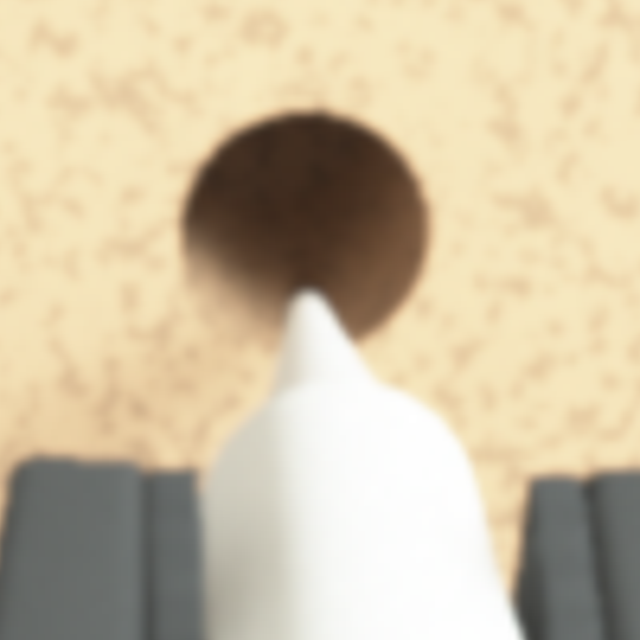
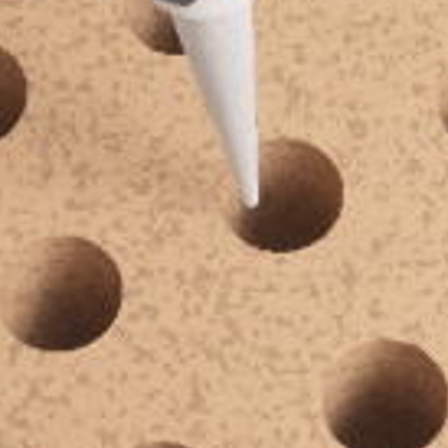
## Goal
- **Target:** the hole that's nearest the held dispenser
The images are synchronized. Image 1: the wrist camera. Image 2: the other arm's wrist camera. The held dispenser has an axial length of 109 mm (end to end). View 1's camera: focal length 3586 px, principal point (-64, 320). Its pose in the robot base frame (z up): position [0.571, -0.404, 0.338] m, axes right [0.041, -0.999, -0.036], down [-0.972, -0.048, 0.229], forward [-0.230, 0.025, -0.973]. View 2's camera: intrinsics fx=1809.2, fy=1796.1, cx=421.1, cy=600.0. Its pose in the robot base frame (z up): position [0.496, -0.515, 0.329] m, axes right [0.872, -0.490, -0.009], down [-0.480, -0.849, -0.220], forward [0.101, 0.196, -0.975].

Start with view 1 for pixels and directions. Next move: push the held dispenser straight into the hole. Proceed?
No. Tilt the held dispenser's tail end 2° right, pivoting on its tip. Shift the held dispenser 4.0 mm up in the image. Then slide it straight in.
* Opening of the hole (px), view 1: (304, 233)
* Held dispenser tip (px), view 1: (307, 310)
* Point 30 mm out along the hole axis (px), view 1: (341, 350)
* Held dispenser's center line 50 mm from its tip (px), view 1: (339, 527)
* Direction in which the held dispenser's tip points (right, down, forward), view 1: [0.07, -0.20, 0.98]
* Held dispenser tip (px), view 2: (250, 199)
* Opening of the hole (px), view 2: (281, 194)
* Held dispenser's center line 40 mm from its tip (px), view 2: (211, 7)
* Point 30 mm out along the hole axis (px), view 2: (257, 70)
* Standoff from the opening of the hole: 3.2 mm
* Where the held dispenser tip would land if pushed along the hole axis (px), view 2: (253, 211)
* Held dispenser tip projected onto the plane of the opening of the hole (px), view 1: (303, 298)

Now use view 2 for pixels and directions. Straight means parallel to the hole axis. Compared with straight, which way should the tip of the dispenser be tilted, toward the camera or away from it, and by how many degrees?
Away from the camera, 2°

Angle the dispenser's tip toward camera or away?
away
